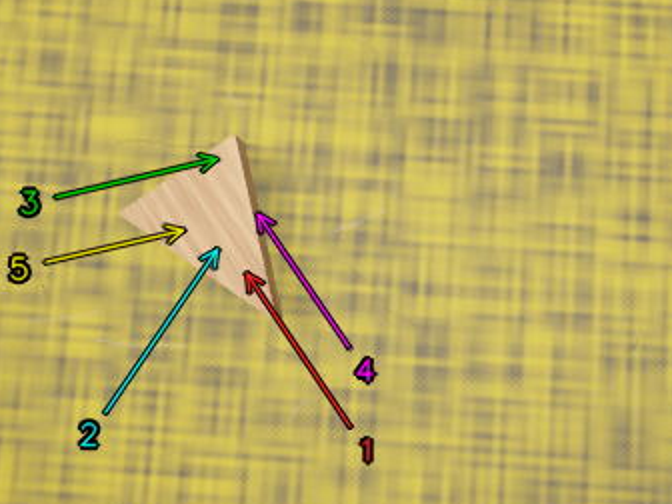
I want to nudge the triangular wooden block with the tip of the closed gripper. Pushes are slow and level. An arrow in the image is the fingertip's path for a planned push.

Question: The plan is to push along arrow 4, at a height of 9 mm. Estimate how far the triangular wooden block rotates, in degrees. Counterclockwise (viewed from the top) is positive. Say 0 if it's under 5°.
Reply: 0
